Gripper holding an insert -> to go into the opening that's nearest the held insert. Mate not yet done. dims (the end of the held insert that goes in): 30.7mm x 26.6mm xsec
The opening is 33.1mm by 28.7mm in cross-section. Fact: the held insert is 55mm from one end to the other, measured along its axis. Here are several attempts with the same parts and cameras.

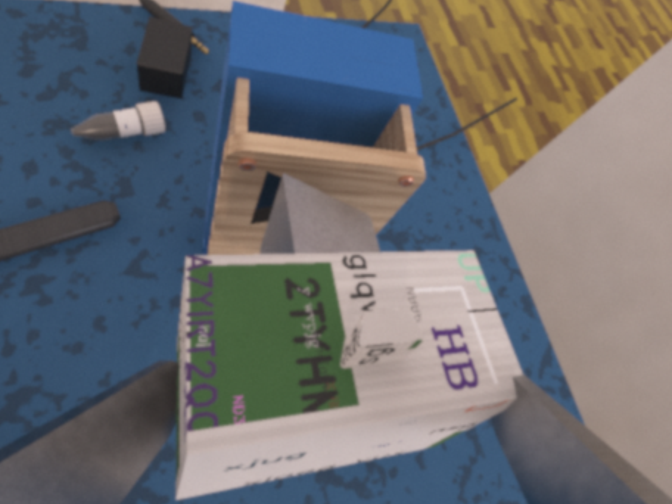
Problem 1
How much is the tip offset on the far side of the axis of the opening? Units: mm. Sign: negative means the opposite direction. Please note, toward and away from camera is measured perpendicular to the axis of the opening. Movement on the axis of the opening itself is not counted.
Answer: -15.5
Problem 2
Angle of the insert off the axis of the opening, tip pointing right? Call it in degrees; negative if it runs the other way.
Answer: -7
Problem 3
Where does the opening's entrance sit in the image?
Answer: (291, 203)
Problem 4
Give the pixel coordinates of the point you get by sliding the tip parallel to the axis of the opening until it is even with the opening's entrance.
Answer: (303, 175)

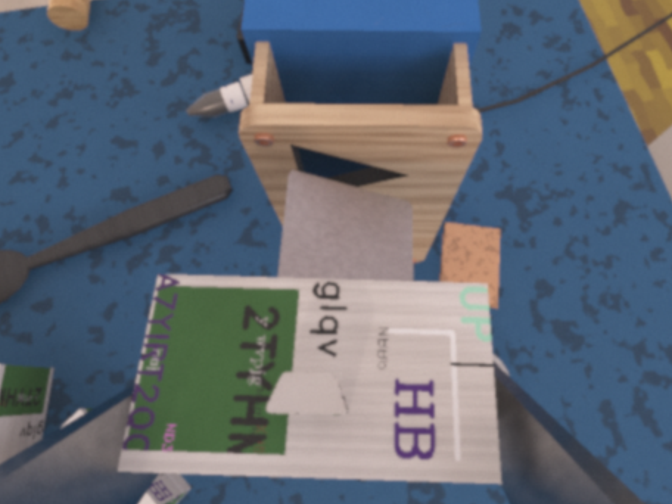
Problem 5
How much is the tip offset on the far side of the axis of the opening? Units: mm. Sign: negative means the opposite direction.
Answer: -8.0
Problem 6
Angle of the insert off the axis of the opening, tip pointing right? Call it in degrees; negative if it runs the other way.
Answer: +2
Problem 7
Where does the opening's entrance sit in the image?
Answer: (336, 175)
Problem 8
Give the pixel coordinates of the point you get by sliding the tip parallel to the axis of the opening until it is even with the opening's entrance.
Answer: (338, 161)

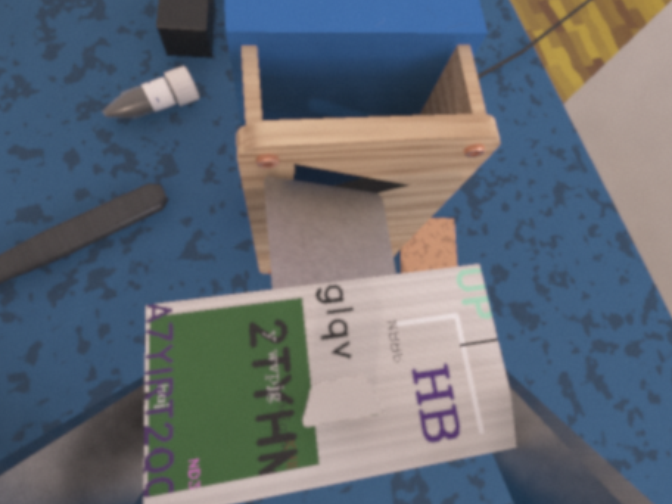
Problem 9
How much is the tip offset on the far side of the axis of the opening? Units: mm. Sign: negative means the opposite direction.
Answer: -0.7
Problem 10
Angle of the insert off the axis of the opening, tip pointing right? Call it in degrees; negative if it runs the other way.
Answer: -1
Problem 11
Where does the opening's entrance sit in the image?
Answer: (333, 190)
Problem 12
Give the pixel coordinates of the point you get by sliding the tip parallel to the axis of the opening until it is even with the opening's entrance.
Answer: (306, 192)

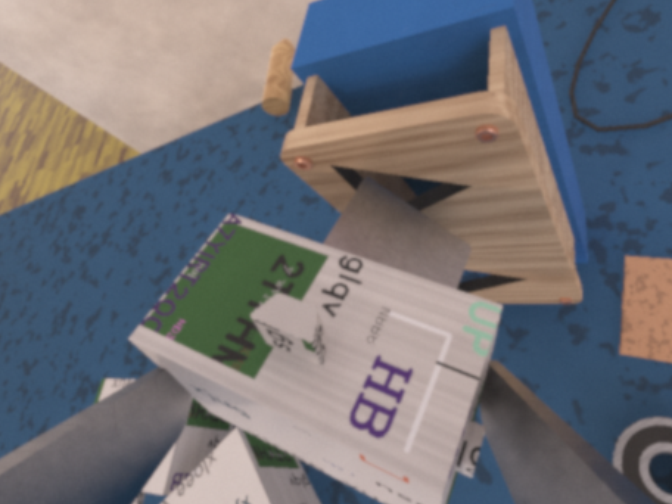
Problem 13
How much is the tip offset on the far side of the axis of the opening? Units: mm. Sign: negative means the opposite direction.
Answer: +5.3
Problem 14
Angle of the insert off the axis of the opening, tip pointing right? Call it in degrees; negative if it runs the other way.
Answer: +17
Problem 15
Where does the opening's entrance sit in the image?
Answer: (396, 194)
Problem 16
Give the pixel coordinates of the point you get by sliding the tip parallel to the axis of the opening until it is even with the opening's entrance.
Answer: (407, 205)

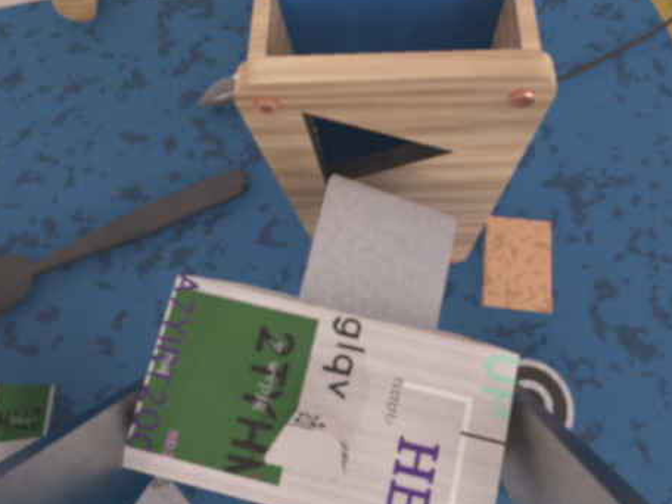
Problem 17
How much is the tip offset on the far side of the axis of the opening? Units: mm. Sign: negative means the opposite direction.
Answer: +8.7
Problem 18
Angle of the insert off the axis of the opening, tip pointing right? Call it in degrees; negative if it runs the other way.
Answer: +13
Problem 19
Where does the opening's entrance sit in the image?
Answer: (361, 154)
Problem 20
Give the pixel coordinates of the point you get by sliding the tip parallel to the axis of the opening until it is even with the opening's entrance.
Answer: (377, 171)

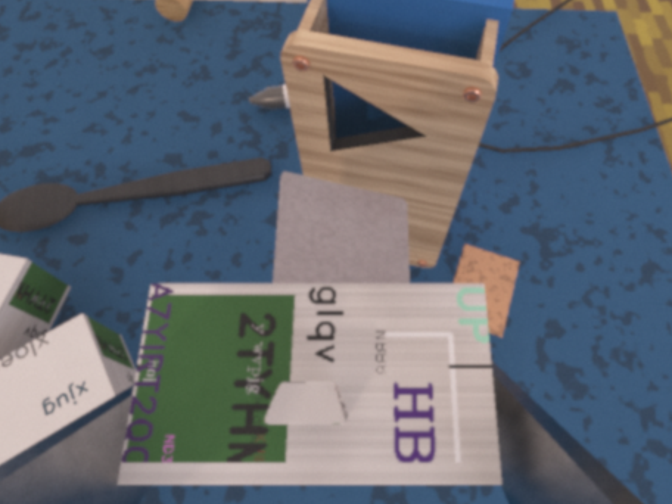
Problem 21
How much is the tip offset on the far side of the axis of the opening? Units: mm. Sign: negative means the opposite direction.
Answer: -9.3
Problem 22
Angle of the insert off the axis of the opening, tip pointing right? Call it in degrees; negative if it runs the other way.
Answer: -14
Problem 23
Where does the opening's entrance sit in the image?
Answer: (360, 123)
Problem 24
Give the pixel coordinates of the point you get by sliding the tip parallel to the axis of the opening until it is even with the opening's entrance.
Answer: (361, 101)

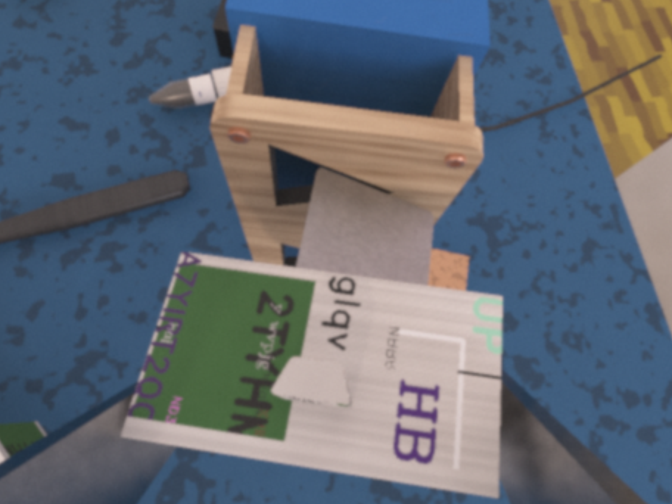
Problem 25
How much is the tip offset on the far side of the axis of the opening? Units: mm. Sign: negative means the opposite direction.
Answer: +3.6
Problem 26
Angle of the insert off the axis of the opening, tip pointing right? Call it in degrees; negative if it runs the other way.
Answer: +5
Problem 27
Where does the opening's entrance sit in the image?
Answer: (314, 184)
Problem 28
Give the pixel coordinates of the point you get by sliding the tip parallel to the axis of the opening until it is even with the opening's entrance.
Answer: (361, 194)

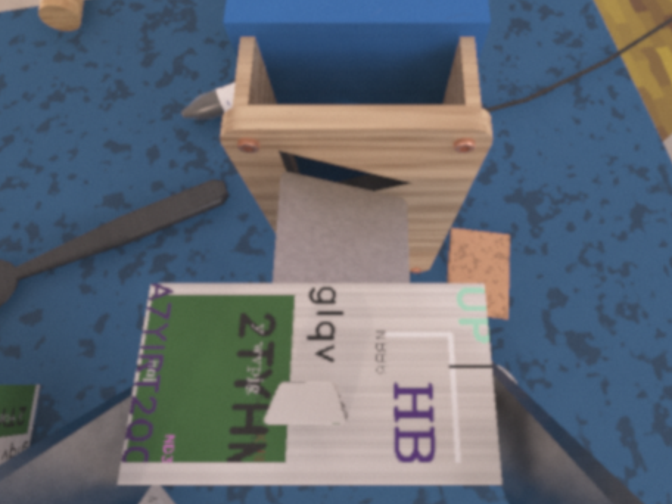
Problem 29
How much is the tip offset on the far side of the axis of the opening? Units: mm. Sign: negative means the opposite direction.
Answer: 0.0
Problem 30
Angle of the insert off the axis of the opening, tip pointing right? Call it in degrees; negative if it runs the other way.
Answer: 0
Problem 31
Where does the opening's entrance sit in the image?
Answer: (331, 183)
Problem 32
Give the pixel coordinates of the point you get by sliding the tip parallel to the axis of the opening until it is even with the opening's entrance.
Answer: (331, 183)
